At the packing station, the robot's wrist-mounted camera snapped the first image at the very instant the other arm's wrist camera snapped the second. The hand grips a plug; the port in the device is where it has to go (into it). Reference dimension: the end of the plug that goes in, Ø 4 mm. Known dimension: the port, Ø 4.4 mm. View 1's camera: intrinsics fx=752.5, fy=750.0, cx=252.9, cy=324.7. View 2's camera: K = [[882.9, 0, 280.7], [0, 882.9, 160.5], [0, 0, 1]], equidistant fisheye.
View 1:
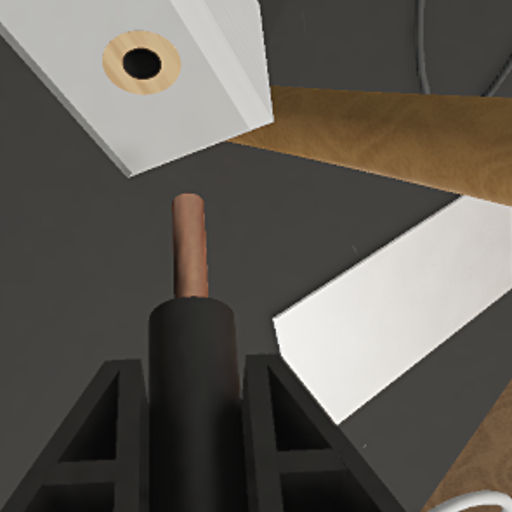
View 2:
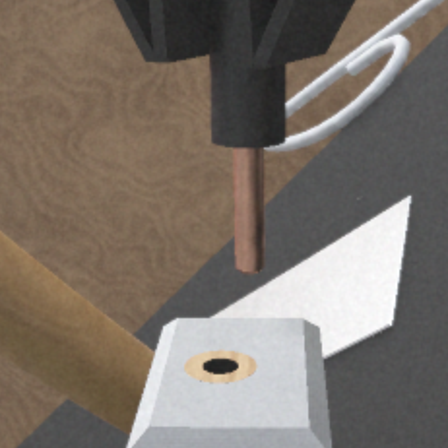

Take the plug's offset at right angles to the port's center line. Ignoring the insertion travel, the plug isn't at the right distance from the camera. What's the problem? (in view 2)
It's too far from the camera.
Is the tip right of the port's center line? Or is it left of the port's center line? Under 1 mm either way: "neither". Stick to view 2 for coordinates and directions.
Right
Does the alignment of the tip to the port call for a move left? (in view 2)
Yes
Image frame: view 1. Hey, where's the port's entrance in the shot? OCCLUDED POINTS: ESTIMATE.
[141, 63]
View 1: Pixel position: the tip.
[187, 200]
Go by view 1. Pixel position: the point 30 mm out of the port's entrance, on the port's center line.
[140, 281]
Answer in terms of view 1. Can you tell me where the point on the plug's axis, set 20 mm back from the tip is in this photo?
[192, 335]
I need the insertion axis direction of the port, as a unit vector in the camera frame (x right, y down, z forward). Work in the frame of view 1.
[-0.07, -0.85, 0.52]
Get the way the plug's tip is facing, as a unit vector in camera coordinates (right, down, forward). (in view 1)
[-0.07, -0.85, 0.53]
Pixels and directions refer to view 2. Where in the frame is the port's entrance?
[220, 366]
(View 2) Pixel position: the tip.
[250, 270]
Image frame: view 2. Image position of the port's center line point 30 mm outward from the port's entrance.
[215, 120]
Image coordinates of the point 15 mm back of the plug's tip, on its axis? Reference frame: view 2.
[248, 162]
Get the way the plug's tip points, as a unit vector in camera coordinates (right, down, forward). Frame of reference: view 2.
[0.00, 0.97, 0.23]
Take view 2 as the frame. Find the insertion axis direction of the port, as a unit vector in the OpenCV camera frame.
[0.00, 0.97, 0.23]
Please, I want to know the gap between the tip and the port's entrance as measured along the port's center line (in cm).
0.63
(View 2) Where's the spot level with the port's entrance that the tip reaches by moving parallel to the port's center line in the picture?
[250, 313]
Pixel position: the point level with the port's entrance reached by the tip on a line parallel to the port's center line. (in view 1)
[186, 163]
